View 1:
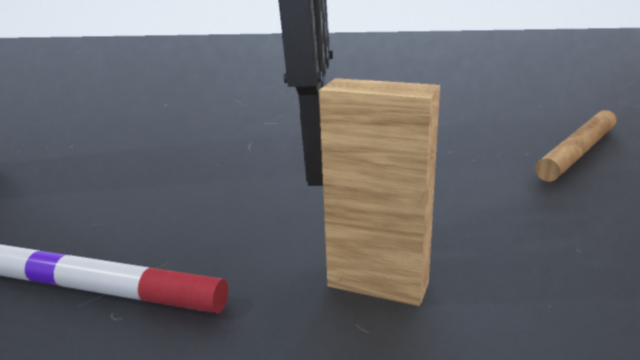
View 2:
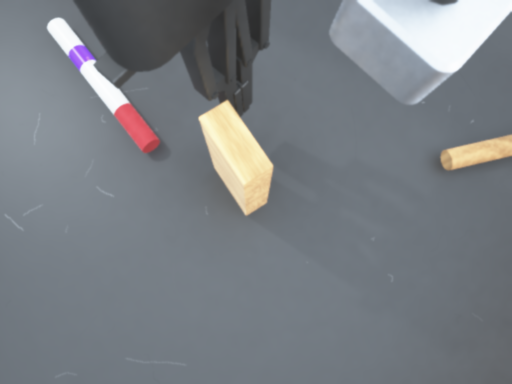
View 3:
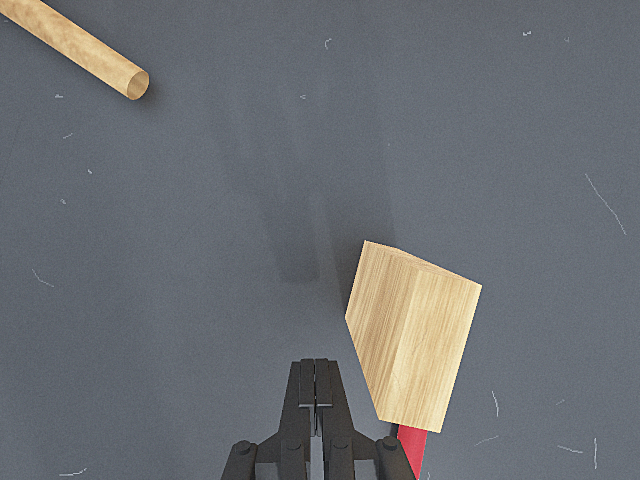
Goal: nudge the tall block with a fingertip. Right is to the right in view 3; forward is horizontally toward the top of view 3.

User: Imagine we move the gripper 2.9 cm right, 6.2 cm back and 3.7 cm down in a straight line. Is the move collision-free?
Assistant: Yes
